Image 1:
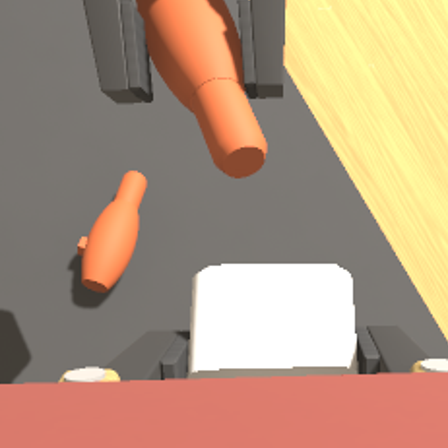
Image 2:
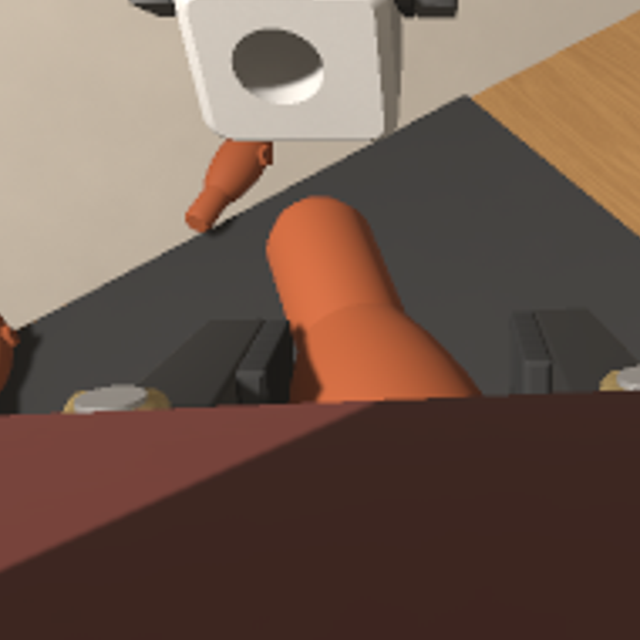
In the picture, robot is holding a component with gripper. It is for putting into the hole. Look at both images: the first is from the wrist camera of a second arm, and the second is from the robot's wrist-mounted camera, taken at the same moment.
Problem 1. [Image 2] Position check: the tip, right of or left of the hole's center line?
right

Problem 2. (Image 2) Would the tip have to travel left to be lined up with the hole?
yes
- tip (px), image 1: (244, 162)
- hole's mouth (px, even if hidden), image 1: (283, 293)
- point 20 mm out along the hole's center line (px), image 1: (282, 205)
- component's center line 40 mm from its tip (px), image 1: (189, 33)
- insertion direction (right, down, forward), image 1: [0.05, 0.91, -0.42]
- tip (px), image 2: (314, 227)
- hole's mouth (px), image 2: (278, 67)
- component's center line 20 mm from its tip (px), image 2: (361, 358)
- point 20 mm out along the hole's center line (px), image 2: (258, 167)
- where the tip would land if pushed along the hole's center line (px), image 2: (336, 66)
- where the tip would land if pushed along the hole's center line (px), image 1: (241, 293)
